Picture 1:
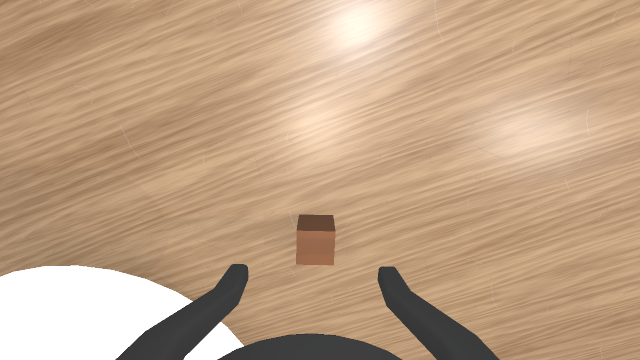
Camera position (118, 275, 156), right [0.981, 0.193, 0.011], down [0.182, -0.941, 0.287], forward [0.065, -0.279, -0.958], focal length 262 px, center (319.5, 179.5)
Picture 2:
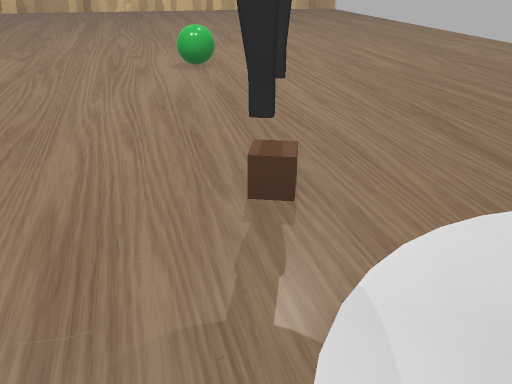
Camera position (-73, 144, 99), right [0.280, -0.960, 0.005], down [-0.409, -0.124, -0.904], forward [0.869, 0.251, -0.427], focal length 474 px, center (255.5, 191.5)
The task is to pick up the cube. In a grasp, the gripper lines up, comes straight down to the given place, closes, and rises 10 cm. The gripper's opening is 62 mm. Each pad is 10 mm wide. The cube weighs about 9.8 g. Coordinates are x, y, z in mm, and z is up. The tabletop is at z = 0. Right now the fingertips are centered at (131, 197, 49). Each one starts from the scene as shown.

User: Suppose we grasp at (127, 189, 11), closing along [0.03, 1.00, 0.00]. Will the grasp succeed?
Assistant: Yes

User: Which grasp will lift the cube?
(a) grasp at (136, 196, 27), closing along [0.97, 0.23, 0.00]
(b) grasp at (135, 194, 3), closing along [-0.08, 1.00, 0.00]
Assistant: (b)

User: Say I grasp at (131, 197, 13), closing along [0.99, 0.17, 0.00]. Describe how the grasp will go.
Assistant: It's held firmly, and lifts cleanly.

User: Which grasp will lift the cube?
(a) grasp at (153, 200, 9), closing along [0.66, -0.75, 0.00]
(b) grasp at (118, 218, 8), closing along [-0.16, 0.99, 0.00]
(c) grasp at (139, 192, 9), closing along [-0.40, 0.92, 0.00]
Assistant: (c)

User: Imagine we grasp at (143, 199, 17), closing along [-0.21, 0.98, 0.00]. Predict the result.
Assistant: It's held firmly, and lifts cleanly.
